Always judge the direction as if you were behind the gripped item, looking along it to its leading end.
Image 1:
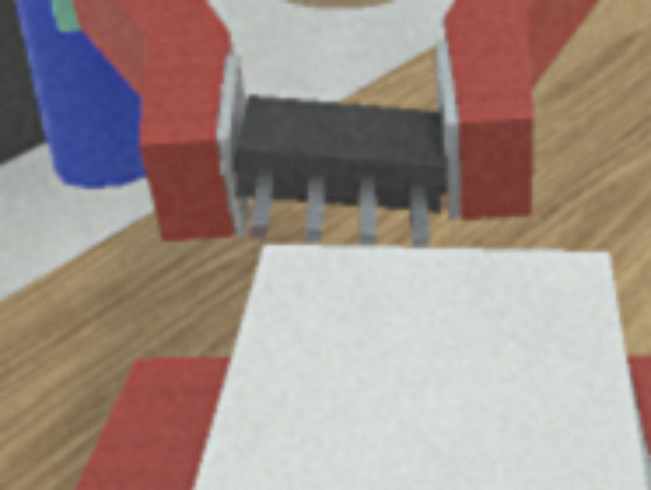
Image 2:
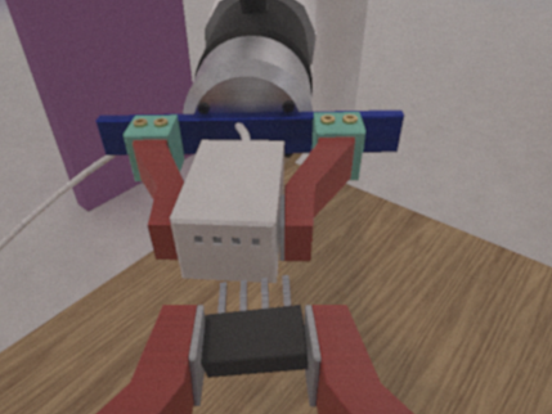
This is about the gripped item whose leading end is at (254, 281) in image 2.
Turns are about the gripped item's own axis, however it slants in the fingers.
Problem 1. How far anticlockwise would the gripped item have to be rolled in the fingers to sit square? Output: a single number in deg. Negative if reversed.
-10
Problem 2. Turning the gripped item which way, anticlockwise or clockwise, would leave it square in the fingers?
clockwise
